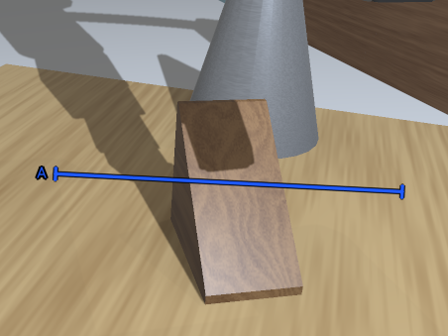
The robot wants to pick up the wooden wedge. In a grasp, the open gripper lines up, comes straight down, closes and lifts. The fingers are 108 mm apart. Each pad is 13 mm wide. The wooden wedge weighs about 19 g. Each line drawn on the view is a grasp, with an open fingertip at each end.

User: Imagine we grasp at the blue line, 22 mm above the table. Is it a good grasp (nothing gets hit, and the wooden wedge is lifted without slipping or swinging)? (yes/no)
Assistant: yes
